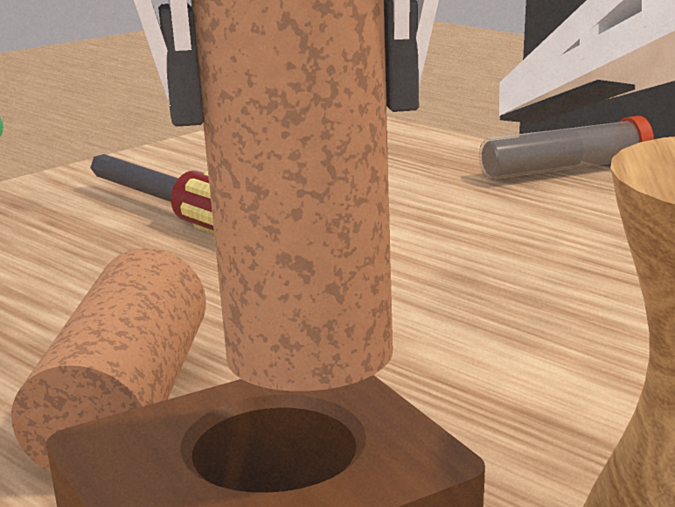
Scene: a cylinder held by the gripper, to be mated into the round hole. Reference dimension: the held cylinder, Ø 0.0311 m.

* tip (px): (310, 352)
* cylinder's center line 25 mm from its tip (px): (302, 226)
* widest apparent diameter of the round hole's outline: 165 px
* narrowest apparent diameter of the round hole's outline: 86 px
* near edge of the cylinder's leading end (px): (313, 390)
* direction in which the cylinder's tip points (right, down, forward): [0.01, 0.91, 0.41]
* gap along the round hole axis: 18 mm
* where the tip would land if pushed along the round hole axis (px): (313, 434)
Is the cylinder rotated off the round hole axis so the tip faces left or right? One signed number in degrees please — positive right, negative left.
1
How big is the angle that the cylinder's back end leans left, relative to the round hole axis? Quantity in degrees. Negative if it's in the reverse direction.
1
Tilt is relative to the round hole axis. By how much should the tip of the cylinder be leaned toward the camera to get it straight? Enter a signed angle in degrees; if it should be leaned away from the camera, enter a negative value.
-2°
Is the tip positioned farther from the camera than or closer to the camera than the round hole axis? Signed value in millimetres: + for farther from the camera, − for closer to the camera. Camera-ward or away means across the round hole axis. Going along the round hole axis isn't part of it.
1
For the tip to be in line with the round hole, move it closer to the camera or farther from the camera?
closer
